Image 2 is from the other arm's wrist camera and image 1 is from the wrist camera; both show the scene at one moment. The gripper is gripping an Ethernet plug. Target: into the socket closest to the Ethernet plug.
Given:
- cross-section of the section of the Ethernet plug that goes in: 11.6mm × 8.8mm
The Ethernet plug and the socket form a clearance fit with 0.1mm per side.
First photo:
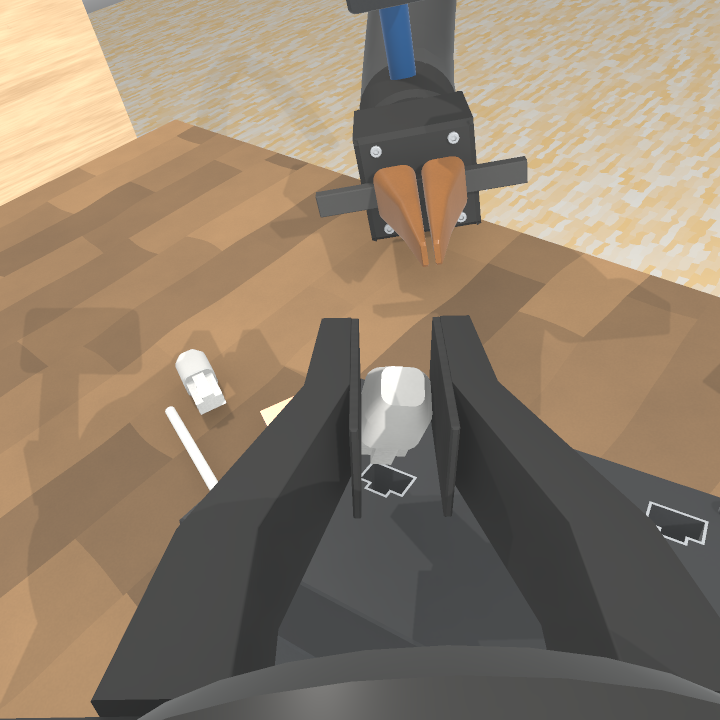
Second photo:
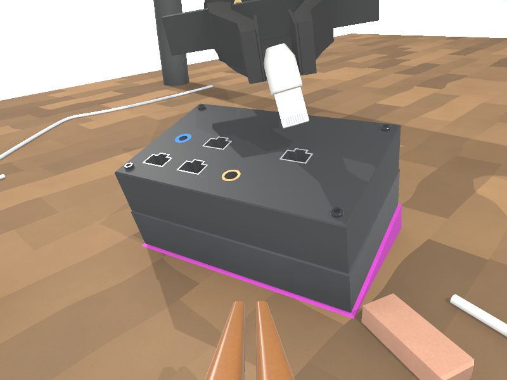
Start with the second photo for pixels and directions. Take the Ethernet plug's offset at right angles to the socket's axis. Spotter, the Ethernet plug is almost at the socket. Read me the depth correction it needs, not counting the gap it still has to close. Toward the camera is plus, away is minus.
+3.1 mm

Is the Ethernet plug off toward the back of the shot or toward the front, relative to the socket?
Toward the back

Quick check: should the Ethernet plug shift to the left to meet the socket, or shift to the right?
It should shift to the left.

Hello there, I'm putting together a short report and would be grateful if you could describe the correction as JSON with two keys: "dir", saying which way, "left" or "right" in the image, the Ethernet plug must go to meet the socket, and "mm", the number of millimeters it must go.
{"dir": "left", "mm": 1.7}

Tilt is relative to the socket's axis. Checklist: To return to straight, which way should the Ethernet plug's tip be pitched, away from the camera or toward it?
The tip should be pitched 31° away from the camera.

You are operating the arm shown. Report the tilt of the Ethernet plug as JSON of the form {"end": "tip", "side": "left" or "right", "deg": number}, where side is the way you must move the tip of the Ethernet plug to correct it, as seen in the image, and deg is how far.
{"end": "tip", "side": "left", "deg": 8}

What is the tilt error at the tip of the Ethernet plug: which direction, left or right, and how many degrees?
Right, 8°

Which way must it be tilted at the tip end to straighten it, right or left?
left
